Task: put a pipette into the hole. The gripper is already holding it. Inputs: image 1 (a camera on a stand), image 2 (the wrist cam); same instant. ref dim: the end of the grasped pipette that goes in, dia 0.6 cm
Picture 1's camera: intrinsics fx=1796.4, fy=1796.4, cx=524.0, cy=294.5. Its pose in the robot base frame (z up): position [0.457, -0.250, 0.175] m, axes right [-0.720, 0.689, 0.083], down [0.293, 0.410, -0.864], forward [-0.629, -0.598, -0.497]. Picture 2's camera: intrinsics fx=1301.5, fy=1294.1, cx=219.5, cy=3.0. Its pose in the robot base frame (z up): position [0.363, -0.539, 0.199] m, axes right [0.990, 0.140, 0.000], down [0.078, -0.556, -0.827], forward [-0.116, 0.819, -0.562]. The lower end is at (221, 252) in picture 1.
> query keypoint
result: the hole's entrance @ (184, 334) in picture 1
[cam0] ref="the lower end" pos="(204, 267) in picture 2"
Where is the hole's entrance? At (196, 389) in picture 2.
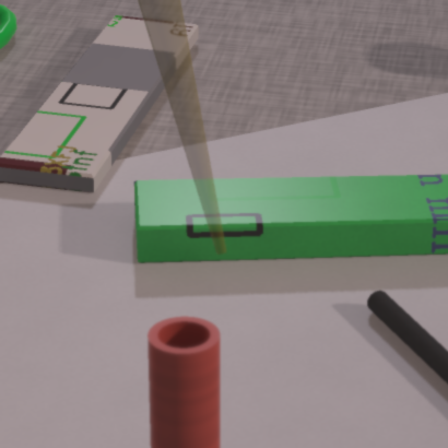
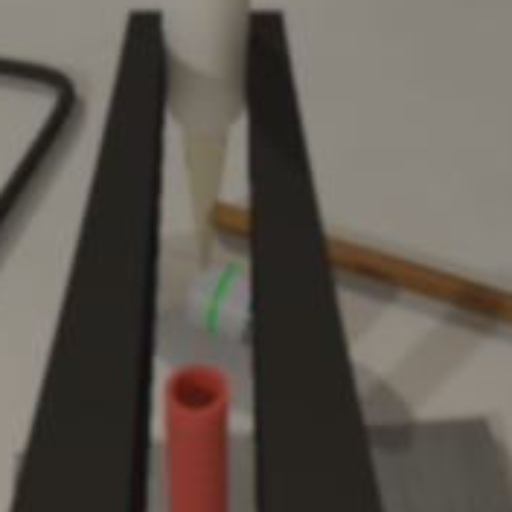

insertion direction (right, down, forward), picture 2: [0.00, 0.83, 0.56]

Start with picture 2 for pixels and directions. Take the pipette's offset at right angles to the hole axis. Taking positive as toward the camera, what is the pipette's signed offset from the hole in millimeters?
-8.3 mm

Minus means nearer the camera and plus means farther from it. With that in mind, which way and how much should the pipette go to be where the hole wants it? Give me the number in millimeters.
-8.3 mm
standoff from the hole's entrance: 16.0 mm
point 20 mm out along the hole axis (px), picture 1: (182, 198)

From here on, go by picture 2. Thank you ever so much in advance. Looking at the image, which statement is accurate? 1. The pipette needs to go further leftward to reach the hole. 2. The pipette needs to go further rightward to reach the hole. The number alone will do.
1
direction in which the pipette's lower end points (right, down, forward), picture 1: [0.18, 0.93, 0.32]

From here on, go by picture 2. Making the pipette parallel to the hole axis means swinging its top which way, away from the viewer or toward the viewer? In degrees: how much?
18.4 degrees away
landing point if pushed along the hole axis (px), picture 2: (205, 344)

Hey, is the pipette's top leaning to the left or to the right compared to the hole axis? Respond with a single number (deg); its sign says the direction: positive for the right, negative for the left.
0.4
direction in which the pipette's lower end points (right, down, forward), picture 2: [-0.01, 0.61, 0.79]
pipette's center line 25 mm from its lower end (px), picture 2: (205, 179)
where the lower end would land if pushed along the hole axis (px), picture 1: (221, 362)
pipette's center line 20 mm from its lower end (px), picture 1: (183, 95)

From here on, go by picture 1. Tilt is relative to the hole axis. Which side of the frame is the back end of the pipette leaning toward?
Left

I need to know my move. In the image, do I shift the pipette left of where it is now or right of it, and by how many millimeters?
Left of it, 4.8 mm

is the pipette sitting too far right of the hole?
yes
